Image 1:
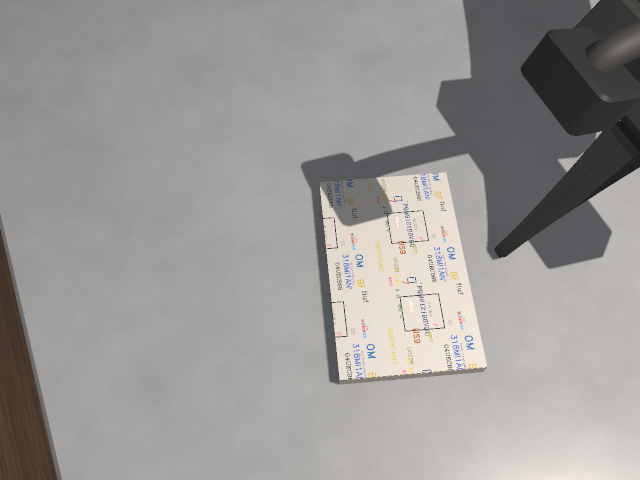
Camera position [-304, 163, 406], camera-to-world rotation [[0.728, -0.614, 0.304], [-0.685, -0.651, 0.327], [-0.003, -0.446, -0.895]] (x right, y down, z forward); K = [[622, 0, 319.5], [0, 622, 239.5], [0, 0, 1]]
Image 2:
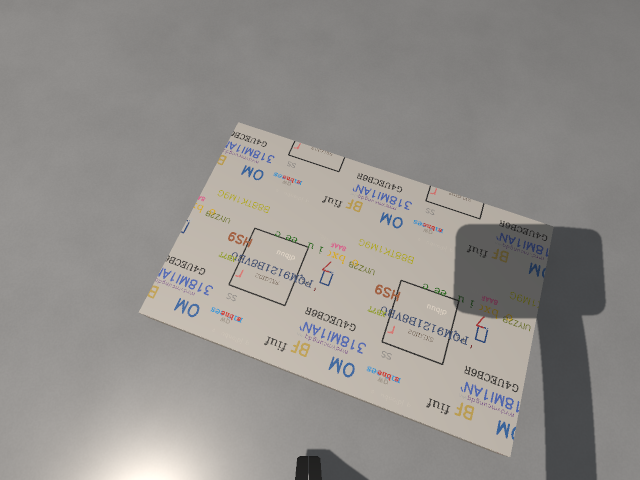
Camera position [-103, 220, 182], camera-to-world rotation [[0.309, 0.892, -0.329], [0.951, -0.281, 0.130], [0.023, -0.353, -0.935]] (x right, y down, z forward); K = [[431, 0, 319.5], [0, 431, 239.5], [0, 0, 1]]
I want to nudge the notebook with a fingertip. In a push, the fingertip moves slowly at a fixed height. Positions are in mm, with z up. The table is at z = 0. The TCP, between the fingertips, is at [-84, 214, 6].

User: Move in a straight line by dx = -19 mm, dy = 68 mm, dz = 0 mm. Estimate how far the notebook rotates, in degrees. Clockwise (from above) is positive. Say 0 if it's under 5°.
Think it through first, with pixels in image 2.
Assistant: The push goes from [308, 461] to [456, 352].
In image 2, it goes mostly right.
The center of mass is at [354, 271].
The push's line passes below the center of mass.
Pushing right, below the center of mass, turns it counterclockwise.
Answer: -20
